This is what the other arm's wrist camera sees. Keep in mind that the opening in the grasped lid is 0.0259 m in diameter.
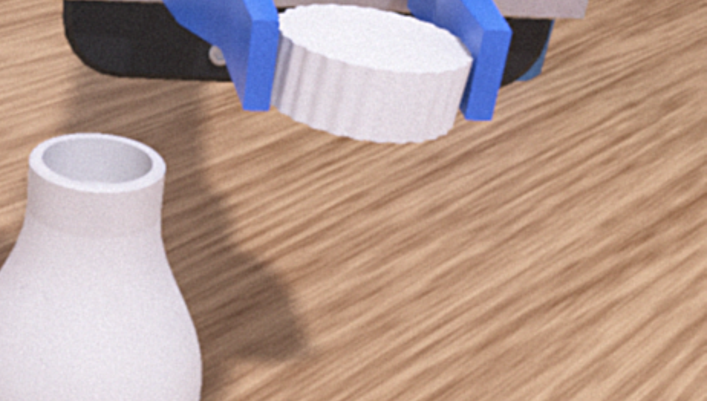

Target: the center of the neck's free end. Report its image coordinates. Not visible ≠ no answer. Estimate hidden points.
(97, 159)

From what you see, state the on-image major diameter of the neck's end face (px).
131

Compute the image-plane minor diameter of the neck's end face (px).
54

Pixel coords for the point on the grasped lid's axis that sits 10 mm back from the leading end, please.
(371, 43)

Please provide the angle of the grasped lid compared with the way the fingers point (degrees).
90

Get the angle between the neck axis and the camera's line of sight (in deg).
66

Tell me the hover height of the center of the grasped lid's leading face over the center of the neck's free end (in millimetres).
17.7

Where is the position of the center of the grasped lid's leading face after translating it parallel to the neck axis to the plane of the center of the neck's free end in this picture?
(336, 203)

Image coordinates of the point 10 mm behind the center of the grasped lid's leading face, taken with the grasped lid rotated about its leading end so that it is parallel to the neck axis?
(368, 42)

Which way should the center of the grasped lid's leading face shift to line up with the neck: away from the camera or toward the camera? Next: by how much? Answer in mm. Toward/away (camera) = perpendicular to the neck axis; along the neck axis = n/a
6.0 mm away

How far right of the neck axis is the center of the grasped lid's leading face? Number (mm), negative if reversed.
41.4

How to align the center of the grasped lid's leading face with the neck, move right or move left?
Left
